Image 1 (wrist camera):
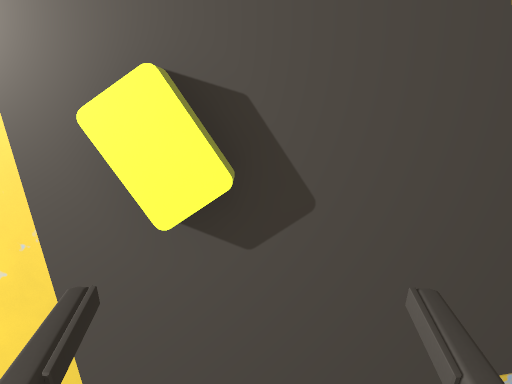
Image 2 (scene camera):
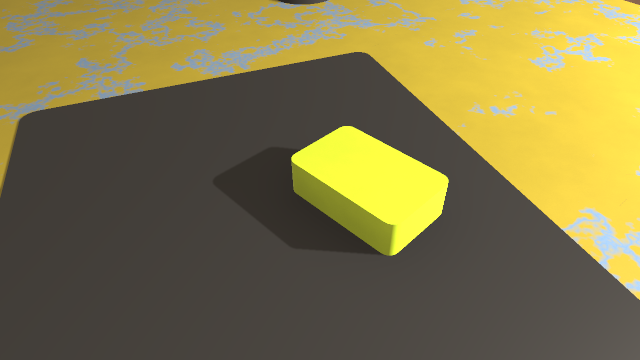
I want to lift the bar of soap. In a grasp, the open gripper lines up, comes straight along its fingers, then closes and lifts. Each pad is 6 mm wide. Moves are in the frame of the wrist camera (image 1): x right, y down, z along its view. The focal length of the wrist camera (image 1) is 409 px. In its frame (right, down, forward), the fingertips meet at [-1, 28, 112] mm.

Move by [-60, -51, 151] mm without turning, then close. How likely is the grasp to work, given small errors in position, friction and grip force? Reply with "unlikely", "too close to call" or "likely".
too close to call

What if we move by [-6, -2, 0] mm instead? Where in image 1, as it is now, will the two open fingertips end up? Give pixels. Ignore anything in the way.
[75, 287] and [382, 288]

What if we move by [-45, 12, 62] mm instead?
[49, 284] and [247, 285]

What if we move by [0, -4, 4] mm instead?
[104, 275] and [401, 276]
